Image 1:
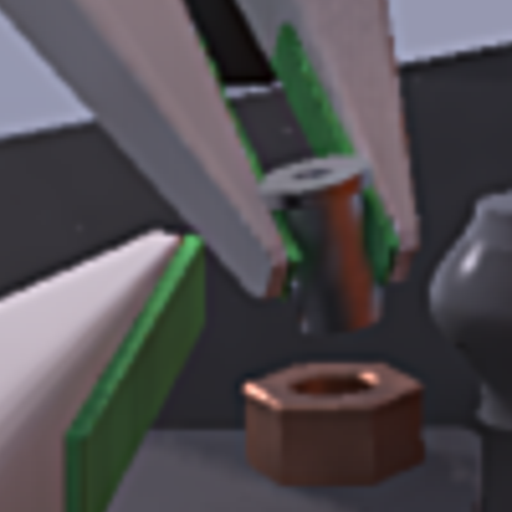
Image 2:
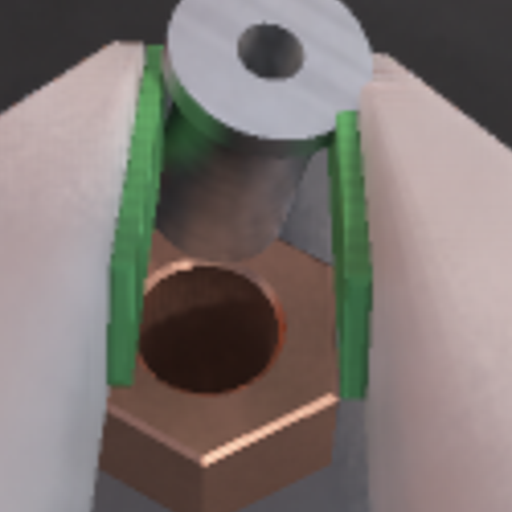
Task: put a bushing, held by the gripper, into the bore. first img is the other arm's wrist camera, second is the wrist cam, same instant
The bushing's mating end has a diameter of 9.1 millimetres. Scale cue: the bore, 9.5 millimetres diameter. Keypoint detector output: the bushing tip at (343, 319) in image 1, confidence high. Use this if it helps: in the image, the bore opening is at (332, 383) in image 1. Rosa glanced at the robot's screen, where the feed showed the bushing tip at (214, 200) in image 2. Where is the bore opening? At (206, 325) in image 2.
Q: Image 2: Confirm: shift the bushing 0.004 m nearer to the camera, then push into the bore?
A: No. Swing the bushing's back end 10.7° to the left, pivoting on its tip. Then make that move, and guide it straight in.
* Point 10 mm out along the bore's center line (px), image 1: (329, 294)
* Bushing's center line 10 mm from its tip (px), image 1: (324, 231)
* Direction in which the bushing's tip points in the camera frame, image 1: [0.20, 0.96, 0.20]
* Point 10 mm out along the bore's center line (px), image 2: (208, 242)
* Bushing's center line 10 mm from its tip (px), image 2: (247, 113)
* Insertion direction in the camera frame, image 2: [0.03, 0.66, 0.75]
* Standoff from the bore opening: 0.008 m
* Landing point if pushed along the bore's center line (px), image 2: (213, 268)
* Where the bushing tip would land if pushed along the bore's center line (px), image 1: (346, 392)
